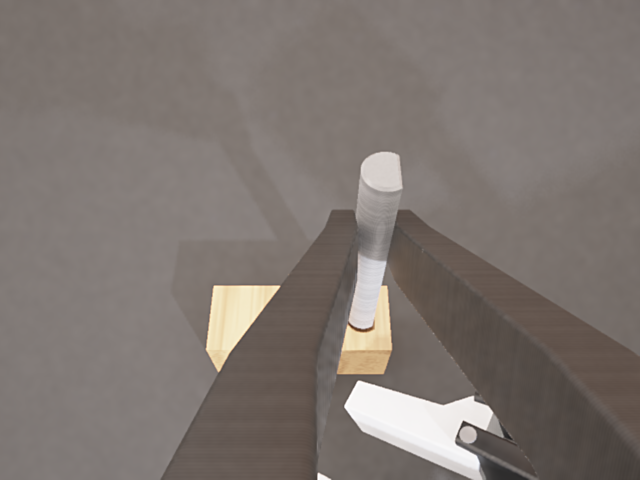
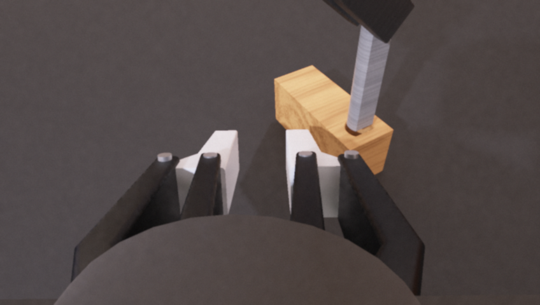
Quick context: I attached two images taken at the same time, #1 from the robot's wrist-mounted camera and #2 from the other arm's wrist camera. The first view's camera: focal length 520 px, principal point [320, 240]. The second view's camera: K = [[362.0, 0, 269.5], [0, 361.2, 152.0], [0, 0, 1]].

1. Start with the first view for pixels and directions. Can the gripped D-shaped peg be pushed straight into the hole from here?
Yes. It's lined up and straight, so push it straight in.
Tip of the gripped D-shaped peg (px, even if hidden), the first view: [362, 313]
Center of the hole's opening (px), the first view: [362, 315]
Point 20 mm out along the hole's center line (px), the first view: [366, 291]
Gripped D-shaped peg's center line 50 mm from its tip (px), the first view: [374, 242]
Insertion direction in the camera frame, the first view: [0.00, 0.52, 0.85]
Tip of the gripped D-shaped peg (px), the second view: [359, 124]
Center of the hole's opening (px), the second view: [359, 127]
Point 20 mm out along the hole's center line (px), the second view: [365, 92]
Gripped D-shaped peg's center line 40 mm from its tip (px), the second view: [373, 47]
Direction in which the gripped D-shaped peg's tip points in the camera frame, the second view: [0.03, 0.70, 0.71]
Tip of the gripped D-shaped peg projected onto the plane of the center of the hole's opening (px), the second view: [358, 126]
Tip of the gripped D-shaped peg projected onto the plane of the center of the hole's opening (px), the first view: [361, 315]
